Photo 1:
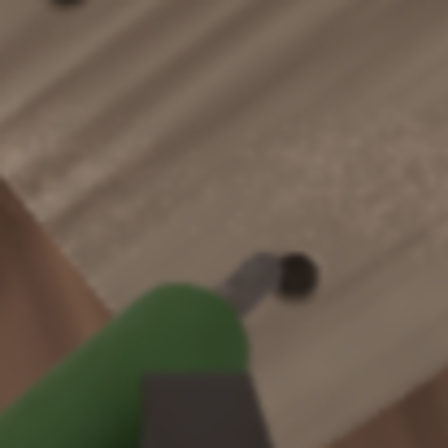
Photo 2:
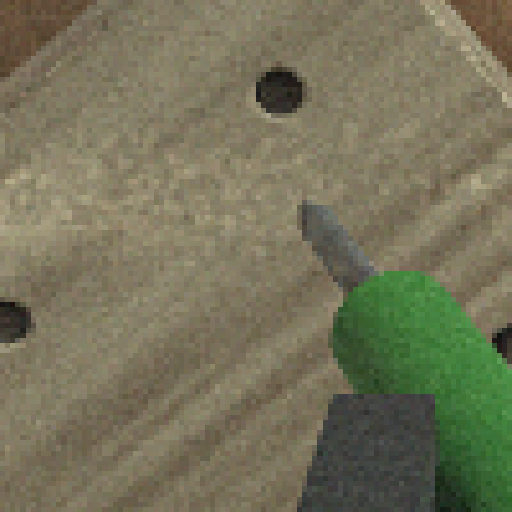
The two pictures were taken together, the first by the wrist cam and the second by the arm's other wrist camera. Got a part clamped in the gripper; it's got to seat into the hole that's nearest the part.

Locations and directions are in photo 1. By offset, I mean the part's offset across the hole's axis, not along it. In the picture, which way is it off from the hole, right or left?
left
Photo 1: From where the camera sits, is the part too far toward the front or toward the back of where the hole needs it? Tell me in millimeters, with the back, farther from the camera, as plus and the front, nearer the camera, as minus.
-5.6 mm
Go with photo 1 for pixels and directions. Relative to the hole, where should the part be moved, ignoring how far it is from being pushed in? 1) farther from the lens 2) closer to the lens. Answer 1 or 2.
1
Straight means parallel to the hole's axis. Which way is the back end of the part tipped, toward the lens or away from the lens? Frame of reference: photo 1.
Toward the lens
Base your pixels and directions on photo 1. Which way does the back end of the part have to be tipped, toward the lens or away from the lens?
Away from the lens
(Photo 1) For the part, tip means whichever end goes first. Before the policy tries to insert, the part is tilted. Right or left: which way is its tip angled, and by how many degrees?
Right, 13 degrees
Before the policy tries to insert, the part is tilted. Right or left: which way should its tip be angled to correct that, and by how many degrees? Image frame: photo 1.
Left, 13 degrees
